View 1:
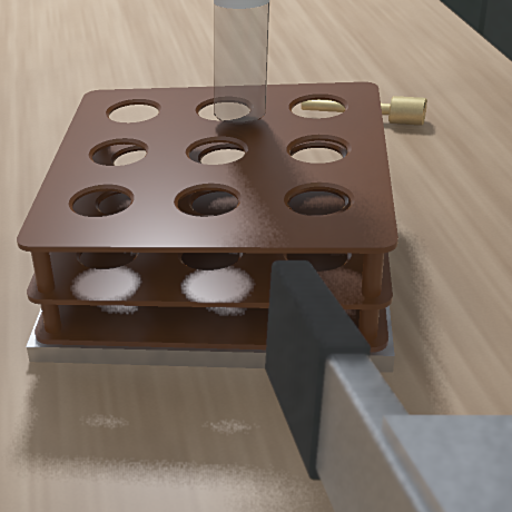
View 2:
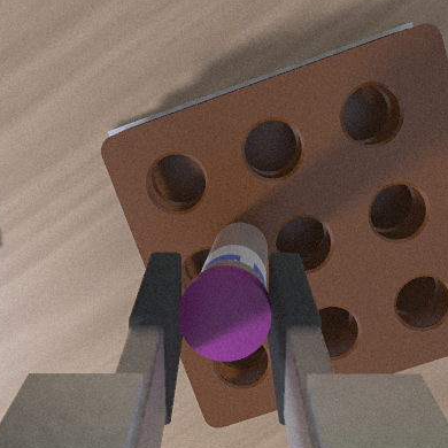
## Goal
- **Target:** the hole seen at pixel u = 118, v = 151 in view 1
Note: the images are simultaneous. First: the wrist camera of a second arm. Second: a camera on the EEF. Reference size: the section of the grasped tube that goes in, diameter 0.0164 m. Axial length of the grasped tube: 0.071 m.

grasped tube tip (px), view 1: [239, 115]
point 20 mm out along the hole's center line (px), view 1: [112, 90]
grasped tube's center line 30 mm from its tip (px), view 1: [241, 18]
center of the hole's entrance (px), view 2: [332, 332]
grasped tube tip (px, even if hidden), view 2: [240, 248]
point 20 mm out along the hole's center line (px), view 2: [341, 355]
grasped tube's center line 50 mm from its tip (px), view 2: [230, 291]
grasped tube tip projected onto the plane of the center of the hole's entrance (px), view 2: [240, 246]
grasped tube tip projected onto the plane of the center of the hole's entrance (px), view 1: [239, 123]
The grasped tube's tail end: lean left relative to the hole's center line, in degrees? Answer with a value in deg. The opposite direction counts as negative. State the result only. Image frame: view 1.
-2.4
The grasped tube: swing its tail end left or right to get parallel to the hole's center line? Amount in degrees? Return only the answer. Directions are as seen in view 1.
left, 2.4 degrees
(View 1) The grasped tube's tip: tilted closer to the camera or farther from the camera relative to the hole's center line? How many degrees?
closer, 3.2 degrees
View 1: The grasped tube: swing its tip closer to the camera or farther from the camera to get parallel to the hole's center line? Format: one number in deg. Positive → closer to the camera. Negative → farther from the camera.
-3.2
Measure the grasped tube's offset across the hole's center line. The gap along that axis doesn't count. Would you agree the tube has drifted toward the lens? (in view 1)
No
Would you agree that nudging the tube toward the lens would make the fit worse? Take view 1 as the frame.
No
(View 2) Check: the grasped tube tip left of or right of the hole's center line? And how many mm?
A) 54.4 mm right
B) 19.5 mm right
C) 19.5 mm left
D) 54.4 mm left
C
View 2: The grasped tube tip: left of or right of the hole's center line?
left
